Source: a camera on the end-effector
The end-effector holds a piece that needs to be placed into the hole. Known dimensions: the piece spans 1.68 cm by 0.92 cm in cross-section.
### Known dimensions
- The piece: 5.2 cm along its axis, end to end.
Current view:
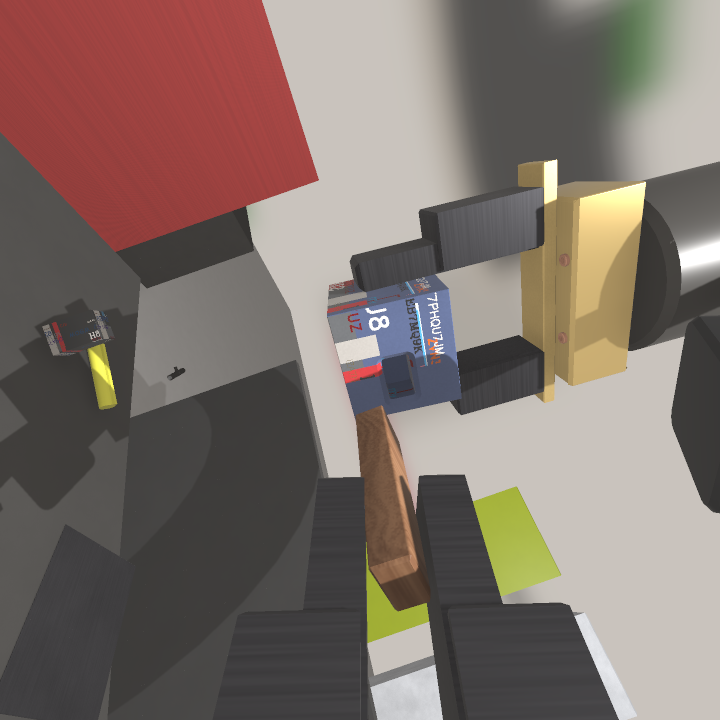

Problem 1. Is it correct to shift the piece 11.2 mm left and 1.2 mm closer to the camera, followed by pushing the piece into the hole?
No. That move goes the wrong way. Swing the piece's rear end 2° closer to the camera, pivoting on its tip. Twist it 10° clockwise, as seen from its rear end. Shift the piece 11.2 mm right and 1.2 mm closer to the camera. Then push it straight in.
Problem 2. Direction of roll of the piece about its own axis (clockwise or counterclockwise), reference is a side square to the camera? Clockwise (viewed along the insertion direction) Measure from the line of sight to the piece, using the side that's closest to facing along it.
counterclockwise
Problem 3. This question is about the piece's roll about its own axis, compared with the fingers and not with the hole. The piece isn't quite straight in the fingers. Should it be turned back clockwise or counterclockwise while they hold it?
It should be turned back clockwise, 20 degrees.
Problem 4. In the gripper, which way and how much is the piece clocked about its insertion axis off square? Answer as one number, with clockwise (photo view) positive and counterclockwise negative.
-20°
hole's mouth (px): [399, 379]
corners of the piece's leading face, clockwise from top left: [357, 414], [380, 406], [396, 440], [374, 448]
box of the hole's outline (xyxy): [381, 355, 416, 402]
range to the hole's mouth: 14.8 cm
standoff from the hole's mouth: 25.3 mm
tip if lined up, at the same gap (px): [410, 417]
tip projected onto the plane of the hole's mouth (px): [371, 388]
